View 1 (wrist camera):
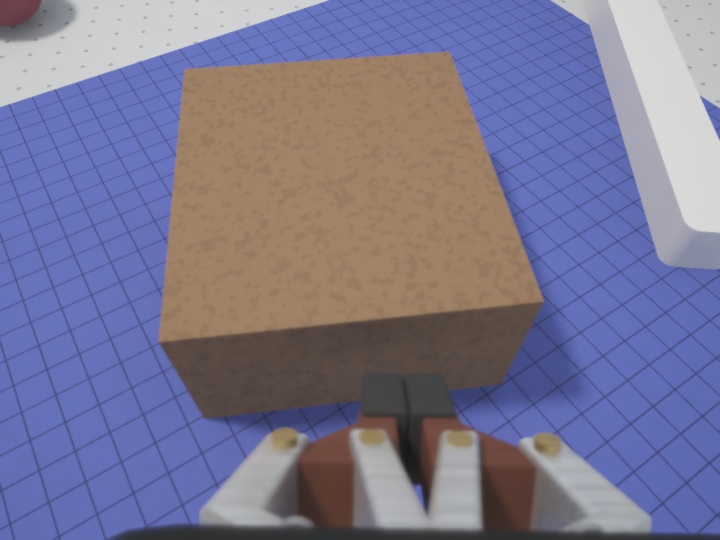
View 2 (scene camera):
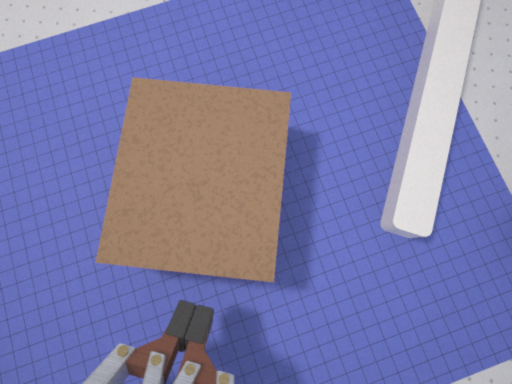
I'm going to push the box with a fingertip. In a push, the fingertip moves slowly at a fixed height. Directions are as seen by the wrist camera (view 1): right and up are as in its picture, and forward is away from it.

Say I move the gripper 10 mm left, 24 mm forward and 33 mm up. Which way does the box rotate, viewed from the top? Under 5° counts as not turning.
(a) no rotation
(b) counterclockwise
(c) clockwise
a

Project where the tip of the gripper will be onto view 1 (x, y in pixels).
(357, 261)

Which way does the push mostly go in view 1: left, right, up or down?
up

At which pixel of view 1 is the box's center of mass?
(336, 220)

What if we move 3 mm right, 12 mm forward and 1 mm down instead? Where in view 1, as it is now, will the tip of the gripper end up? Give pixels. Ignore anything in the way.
(411, 396)
